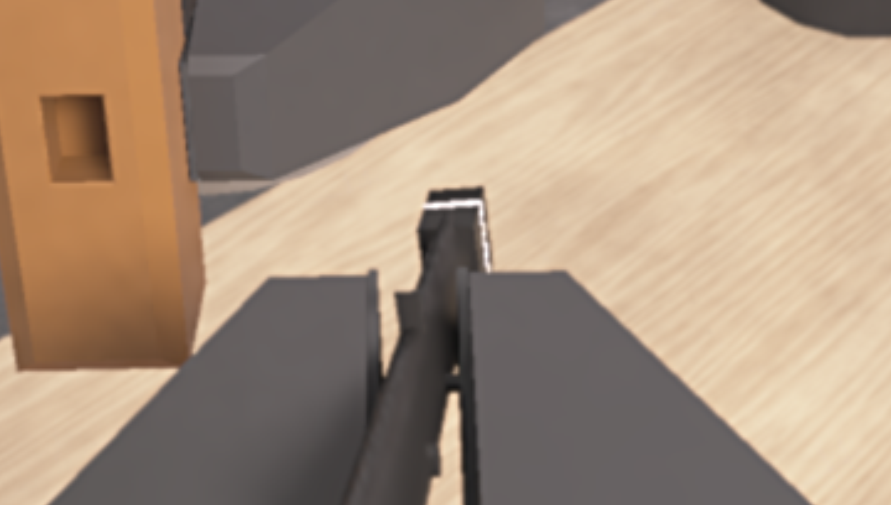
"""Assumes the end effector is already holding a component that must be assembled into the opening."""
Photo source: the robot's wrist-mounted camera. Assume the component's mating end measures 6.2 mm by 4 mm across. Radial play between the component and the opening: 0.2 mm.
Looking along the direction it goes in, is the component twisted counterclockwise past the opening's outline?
Yes.

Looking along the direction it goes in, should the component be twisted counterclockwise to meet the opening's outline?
No.

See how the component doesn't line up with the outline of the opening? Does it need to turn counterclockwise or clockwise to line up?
clockwise

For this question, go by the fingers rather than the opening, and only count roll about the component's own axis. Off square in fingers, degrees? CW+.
-6.1°

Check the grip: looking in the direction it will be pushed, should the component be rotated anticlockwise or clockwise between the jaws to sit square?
It should be rotated clockwise between the jaws.

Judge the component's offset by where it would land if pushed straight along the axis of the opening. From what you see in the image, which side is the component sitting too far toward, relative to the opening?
The right

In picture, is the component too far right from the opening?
Yes

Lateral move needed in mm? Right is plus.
-27.8 mm

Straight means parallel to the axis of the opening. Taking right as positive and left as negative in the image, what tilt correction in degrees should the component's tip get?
-8.2°

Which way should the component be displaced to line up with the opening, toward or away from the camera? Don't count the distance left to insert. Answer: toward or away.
toward

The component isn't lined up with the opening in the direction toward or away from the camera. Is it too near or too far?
Too far

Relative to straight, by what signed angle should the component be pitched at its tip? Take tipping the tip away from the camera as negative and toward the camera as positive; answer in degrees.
+2.8°
